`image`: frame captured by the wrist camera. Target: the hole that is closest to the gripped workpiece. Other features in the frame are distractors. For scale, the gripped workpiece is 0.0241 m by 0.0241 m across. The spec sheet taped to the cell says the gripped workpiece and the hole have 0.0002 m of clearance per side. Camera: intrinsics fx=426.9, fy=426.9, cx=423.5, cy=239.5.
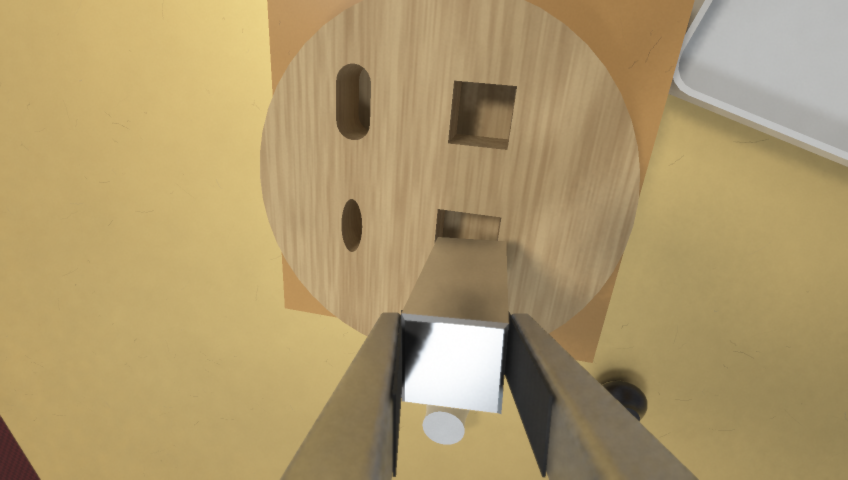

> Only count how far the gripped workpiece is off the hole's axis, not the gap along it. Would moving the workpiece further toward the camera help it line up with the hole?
Yes
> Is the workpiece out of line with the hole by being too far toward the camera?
No
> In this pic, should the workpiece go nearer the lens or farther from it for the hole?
Nearer
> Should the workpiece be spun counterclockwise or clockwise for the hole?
Clockwise
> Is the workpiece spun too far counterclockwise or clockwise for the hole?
Counterclockwise
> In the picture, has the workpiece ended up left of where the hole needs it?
No
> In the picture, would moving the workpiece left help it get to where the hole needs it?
Yes
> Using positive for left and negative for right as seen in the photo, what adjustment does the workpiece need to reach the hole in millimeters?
+4.2 mm
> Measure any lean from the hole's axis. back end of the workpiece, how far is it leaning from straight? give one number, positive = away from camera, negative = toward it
-4.1°
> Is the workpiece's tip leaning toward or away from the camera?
It's leaning away from the camera.
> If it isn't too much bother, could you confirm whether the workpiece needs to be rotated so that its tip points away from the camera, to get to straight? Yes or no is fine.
No
